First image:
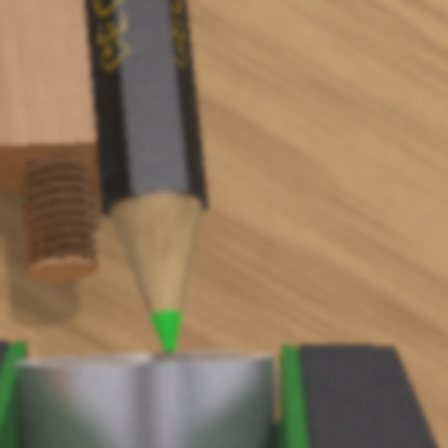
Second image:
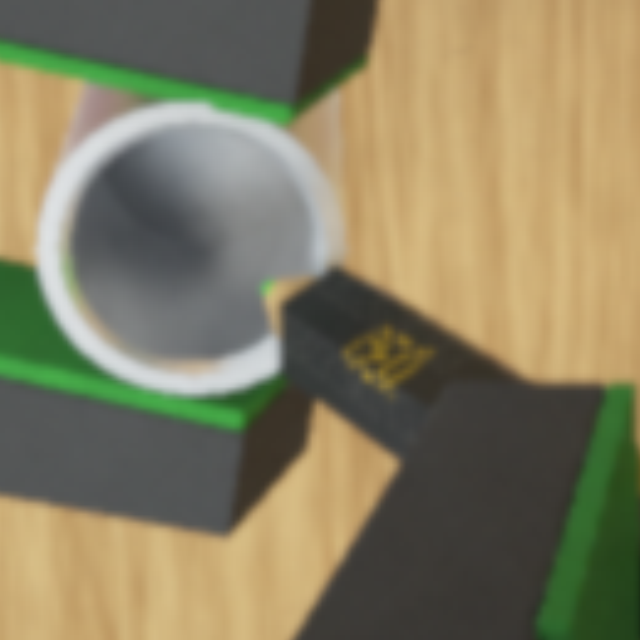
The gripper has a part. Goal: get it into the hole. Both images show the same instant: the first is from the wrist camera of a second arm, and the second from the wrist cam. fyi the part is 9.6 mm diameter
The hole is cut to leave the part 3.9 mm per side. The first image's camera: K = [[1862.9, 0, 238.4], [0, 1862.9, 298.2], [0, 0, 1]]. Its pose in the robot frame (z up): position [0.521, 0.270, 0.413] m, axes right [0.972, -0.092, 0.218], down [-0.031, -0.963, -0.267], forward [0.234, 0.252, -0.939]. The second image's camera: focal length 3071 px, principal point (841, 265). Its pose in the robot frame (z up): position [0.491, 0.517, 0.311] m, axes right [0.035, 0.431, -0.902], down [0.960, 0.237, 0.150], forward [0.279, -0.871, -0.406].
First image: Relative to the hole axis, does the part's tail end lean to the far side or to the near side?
far side
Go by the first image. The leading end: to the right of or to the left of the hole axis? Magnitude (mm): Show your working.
Leading end at (169, 350), hole at (145, 358)
Gap along the axis ≈ 0.3 mm
Pushed straight in, it lands at (169, 354)
Its miss has a component of 24.5 px right
Scale that way ≈ 11.77 px/mm
Offset = 24.5 / 11.77 = 2.1 mm
Answer: 2.1 mm right
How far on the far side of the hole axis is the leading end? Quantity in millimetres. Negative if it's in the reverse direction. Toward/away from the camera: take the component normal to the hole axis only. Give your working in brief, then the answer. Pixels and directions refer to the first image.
The first image: leading end at (169, 350), hole at (145, 358)
The second image: leading end at (270, 287), hole at (193, 250)
Let g be the gap along the axis, d the offset away from the first image's camera, and s the offset to the right in the first image
s ≈ 2.1 mm
In the first image it looks 0.6 mm out along the axis: 1.0 g + 0.05 d = 0.6
In the second image it looks 5.7 mm across the axis (right is positive): 1.0 d + 0.03 s = 5.7
Solving: g = 0.3 mm, d = 5.6 mm
Answer: 5.6
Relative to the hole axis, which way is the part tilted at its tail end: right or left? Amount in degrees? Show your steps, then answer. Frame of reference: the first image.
Leading end at (169, 350)
30 mm back along its center line: (139, 40)
If it were straight, that would be at (159, 3)
The difference has a component of 21.4 px left
At about 11.24 px/mm, that's 21.4 / 11.24 = 1.9 mm
Its tail end leans asin(1.9 / 30) = 4° that way, so its leading end points right
Answer: 4° left
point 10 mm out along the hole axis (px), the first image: (142, 238)
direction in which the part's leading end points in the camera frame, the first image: [0.10, 0.94, -0.32]
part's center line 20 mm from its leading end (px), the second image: (373, 357)
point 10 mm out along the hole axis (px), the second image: (188, 288)
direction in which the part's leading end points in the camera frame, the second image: [-0.50, -0.23, 0.84]
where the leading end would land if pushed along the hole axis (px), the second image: (270, 286)
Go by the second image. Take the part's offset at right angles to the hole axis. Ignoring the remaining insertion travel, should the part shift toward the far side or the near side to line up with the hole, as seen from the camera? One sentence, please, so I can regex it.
It should shift toward the near side.
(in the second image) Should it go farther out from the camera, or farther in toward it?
Farther in toward the camera, 2.2 mm.
